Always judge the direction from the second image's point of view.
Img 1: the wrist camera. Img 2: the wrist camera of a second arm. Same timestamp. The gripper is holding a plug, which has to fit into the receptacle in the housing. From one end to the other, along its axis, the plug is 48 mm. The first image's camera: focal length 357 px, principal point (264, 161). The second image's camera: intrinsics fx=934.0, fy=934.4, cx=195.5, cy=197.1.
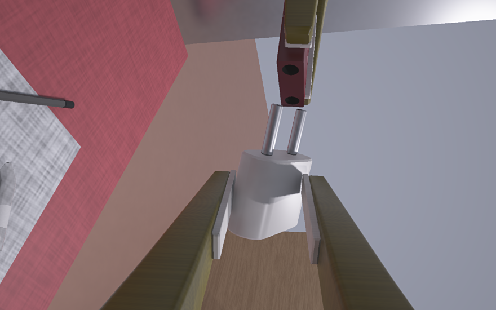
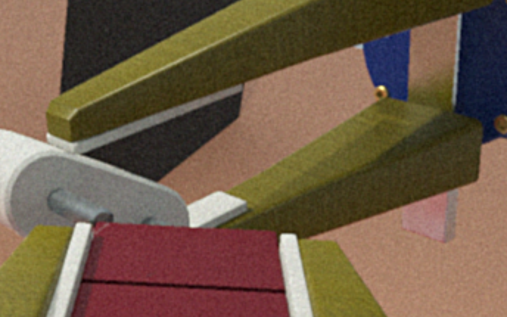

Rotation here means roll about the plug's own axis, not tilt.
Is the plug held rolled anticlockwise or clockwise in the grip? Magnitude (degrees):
31.9° clockwise
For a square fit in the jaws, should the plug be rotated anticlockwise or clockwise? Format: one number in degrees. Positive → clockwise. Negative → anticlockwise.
-31.9
